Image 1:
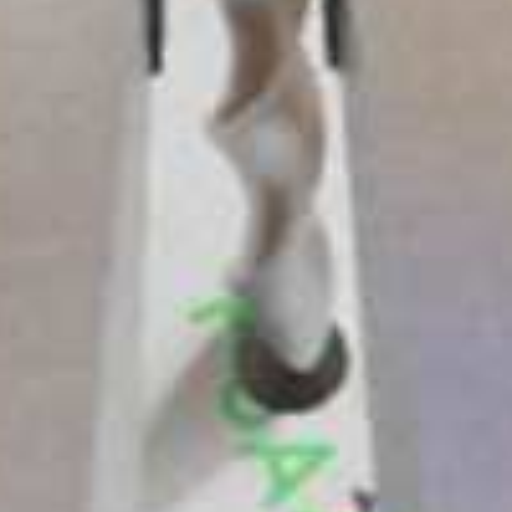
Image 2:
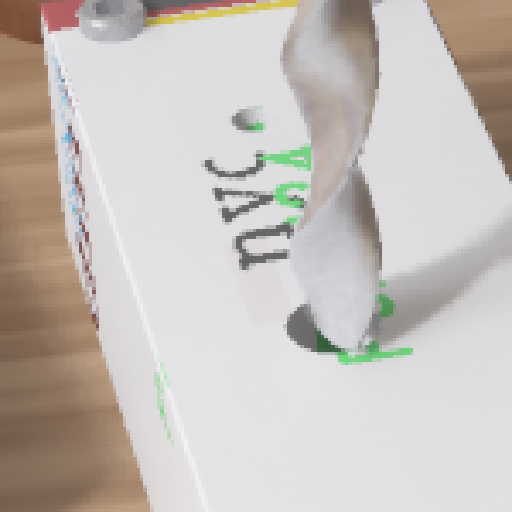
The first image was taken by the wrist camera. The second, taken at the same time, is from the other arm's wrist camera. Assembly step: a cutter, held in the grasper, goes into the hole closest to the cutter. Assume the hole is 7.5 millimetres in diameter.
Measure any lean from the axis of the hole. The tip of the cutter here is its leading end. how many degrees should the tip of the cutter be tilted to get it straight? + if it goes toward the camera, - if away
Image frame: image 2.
+6.4°
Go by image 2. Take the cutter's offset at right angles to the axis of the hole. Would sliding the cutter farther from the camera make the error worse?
No
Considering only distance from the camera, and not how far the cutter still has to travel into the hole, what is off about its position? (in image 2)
It is too close to the camera
